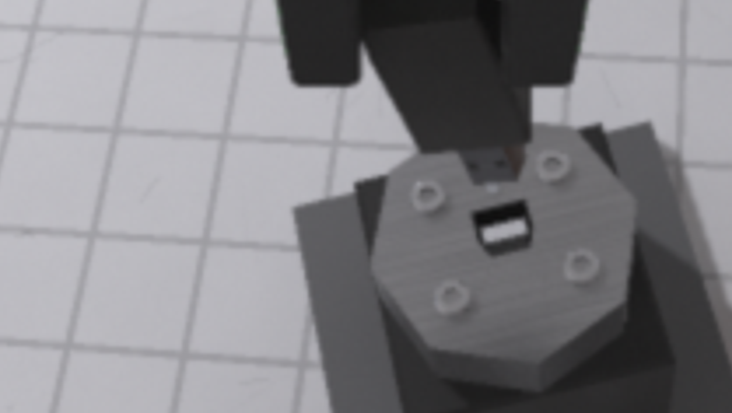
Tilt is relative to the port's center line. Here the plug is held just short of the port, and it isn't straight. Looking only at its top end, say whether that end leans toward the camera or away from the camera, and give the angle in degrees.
Away from the camera, 2°
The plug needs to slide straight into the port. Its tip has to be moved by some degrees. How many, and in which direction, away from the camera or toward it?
2 degrees, away from the camera.
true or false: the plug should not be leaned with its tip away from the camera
false
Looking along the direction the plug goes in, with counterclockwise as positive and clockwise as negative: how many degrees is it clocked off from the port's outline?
-13°
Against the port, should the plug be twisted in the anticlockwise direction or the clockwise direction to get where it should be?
anticlockwise
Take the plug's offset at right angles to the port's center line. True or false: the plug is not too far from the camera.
True
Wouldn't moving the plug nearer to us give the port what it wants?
No
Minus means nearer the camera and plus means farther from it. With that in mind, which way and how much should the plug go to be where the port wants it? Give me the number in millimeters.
+5.9 mm
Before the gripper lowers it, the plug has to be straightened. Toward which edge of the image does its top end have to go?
Right
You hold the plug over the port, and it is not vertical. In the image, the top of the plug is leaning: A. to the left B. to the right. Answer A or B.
A
